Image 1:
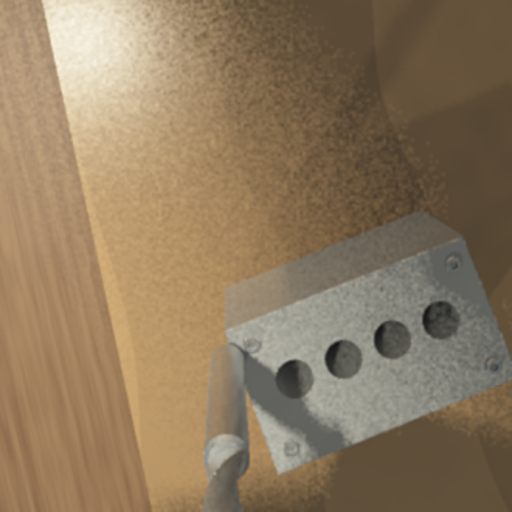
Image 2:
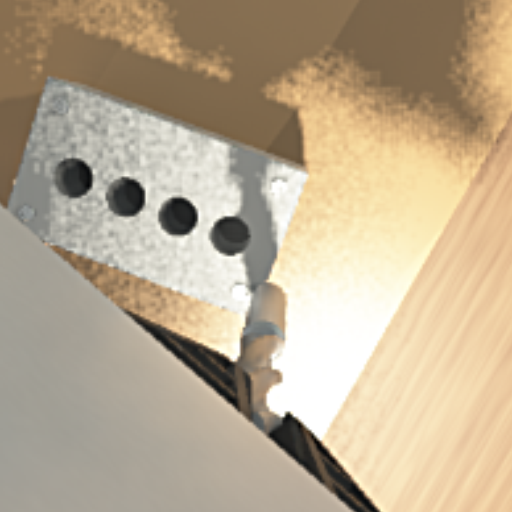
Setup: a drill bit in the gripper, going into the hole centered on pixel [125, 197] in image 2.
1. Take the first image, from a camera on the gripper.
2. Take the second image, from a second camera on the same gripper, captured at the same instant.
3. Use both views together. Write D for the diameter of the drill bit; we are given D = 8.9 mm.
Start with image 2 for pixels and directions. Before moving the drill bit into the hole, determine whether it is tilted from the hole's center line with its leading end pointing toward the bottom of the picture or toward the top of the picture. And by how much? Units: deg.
0°
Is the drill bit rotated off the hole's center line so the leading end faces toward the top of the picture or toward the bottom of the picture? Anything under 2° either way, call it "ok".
ok
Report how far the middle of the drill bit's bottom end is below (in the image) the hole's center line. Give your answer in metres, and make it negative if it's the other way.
0.0248
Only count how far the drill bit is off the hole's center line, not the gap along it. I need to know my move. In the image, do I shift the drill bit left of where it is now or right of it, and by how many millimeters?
Left of it, 35.2 mm
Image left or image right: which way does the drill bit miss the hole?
Image right
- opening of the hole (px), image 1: [392, 339]
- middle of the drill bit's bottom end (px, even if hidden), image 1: [226, 360]
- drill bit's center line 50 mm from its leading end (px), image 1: [226, 477]
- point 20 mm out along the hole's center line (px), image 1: [414, 373]
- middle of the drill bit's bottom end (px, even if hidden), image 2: [269, 299]
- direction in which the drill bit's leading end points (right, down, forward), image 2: [0.07, -0.17, 0.98]
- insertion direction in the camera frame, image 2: [0.07, -0.17, 0.98]
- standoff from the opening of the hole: 0.0014 m
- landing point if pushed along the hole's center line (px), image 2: [269, 298]
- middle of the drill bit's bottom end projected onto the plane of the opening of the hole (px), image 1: [226, 358]
